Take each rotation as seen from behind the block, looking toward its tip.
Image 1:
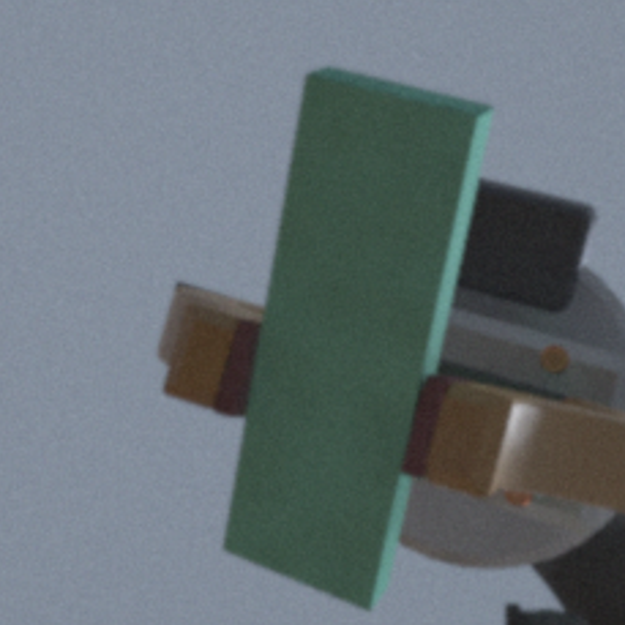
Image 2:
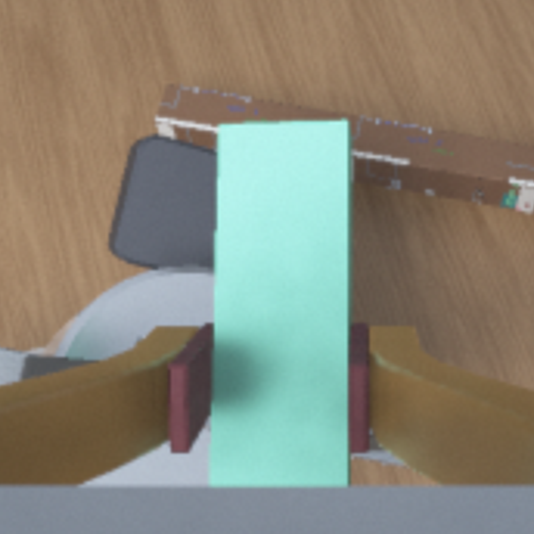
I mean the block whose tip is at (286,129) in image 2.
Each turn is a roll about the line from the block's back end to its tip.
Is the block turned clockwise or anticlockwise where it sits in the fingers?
Anticlockwise

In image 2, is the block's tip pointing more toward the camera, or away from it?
Away

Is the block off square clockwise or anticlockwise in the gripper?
Anticlockwise
